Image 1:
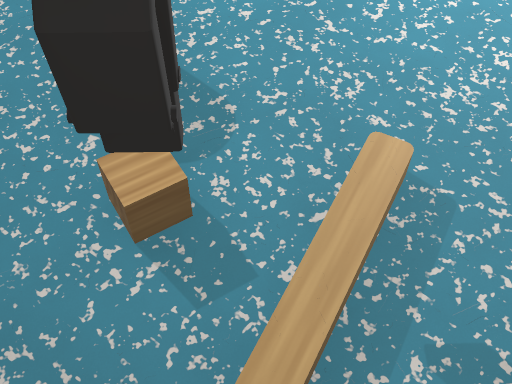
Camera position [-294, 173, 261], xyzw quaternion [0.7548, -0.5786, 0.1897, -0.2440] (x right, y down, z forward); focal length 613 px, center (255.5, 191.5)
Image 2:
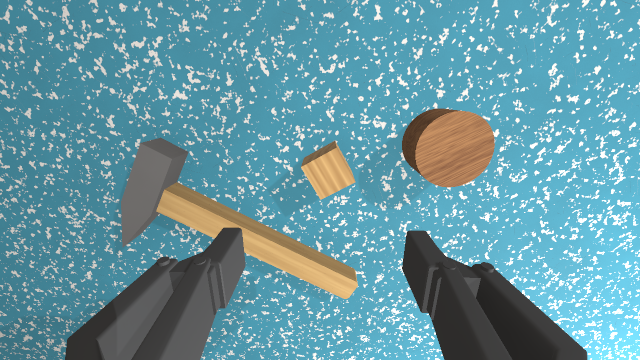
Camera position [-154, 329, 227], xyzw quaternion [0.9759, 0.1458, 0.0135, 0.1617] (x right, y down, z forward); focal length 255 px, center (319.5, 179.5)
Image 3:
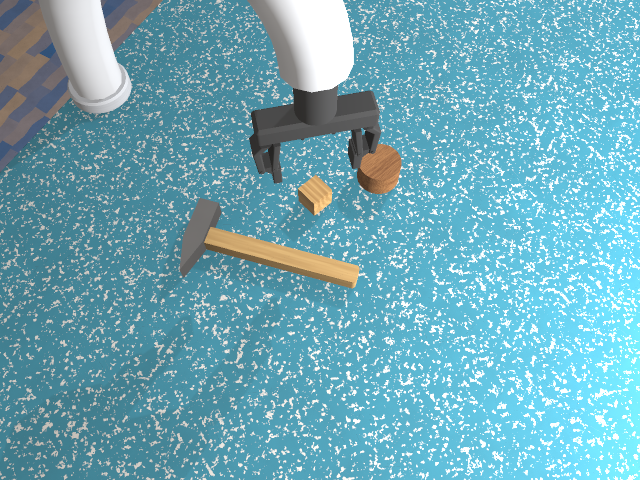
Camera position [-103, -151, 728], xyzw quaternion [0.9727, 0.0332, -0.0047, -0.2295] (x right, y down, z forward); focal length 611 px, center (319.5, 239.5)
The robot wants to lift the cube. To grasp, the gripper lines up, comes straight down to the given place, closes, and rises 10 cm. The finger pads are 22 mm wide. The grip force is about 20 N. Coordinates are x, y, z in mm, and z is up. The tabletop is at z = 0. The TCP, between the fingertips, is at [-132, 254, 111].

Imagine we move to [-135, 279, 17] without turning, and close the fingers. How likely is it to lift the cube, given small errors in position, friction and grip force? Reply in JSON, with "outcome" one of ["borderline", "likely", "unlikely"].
{"outcome": "likely"}

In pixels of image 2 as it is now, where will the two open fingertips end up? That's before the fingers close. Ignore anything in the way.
[279, 159] and [379, 161]

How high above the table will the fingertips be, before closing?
17 mm
